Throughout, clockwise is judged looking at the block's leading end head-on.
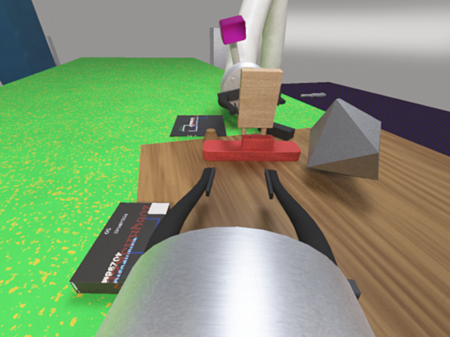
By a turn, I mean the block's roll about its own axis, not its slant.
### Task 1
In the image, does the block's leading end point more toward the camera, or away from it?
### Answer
away

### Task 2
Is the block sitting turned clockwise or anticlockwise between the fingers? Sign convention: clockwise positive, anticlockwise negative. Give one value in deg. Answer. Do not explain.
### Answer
-2
